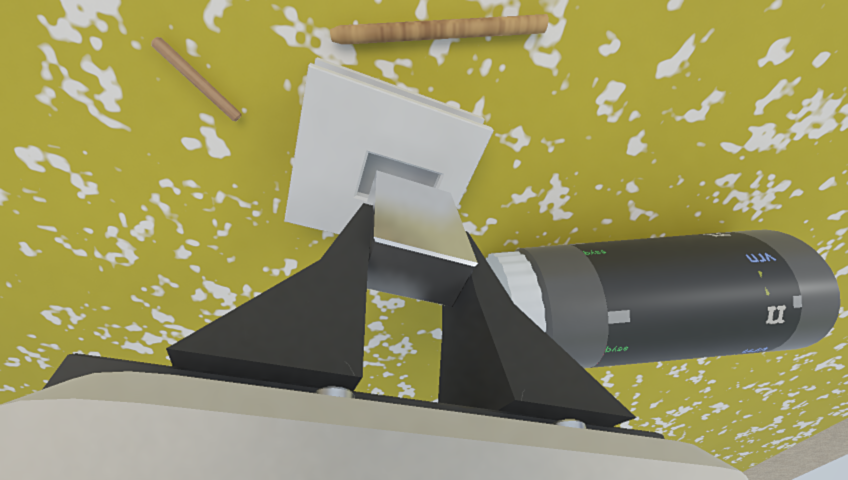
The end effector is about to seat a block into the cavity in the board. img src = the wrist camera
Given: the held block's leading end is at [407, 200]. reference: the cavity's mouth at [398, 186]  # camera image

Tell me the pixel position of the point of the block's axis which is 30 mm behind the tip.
[413, 252]
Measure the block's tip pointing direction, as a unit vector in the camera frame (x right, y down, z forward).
[-0.07, -0.56, 0.82]
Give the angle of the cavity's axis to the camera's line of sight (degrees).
26 degrees
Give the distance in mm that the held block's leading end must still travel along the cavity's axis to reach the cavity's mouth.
18.2 mm
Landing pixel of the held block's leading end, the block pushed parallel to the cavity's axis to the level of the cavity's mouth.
[404, 177]
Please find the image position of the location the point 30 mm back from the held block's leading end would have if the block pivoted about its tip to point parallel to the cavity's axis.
[413, 255]
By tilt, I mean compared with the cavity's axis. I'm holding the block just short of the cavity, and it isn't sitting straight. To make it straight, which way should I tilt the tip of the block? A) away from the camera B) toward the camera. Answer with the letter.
B
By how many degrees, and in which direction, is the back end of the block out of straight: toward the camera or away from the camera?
2°, toward the camera
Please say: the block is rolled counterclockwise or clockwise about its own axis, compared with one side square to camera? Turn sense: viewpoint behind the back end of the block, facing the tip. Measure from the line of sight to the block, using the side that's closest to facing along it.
clockwise
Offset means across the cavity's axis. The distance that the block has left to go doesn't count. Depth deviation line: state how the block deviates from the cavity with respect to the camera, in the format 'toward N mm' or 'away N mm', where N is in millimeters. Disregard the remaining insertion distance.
toward 3.1 mm
